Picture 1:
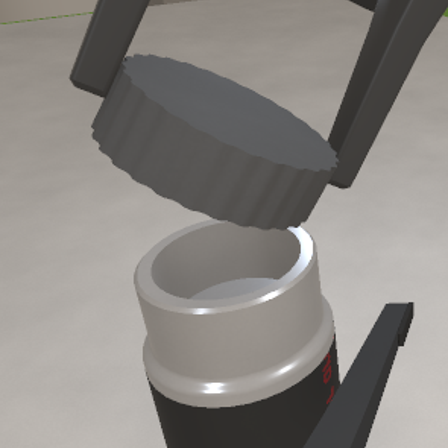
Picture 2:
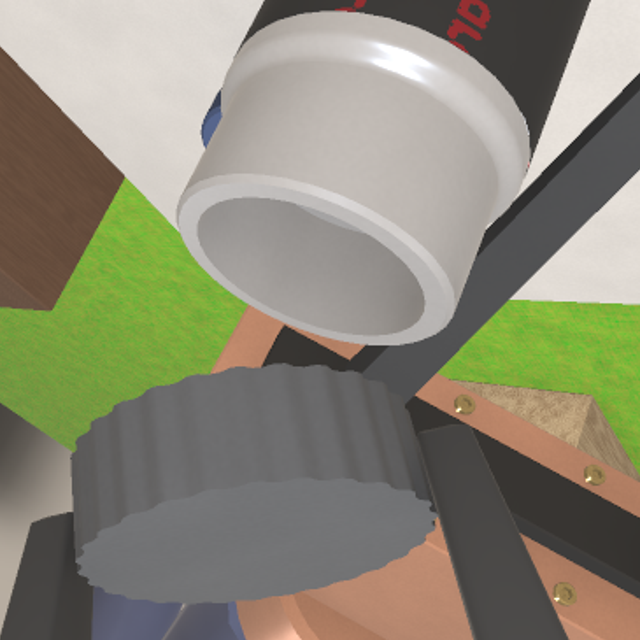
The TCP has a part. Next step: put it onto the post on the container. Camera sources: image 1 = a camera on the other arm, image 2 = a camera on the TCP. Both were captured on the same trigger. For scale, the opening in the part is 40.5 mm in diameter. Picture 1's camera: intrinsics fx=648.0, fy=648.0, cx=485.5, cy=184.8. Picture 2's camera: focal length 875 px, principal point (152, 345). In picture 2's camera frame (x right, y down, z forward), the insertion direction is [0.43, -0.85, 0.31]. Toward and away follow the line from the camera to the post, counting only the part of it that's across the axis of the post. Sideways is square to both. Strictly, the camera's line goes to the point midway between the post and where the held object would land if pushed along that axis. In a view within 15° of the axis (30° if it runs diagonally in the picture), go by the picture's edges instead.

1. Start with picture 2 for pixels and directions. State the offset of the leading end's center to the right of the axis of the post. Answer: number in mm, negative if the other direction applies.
1.6

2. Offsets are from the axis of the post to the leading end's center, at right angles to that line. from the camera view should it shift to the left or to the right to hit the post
to the left

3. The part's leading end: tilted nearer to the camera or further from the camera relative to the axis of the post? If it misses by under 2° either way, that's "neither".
Further

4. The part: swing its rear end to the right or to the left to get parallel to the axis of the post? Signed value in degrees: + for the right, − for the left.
-29.7

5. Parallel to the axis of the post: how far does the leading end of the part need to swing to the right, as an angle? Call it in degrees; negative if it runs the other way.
29.7

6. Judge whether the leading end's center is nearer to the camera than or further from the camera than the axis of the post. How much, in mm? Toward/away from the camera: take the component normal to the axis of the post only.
Further, 5.3 mm

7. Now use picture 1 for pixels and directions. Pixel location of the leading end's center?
(209, 168)

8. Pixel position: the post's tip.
(228, 256)

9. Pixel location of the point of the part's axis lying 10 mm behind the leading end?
(230, 127)

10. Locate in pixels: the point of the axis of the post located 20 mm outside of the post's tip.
(214, 180)

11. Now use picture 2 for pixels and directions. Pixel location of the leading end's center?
(239, 450)

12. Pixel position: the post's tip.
(306, 272)

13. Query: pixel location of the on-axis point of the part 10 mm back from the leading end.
(250, 522)

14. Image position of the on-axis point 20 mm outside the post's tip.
(248, 399)

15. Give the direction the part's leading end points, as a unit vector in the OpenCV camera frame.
[-0.09, -0.84, 0.53]

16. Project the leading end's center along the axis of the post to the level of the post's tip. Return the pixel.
(309, 291)

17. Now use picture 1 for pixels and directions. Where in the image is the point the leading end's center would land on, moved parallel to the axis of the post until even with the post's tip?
(227, 269)

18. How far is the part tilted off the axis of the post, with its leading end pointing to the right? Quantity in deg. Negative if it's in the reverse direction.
-32.7
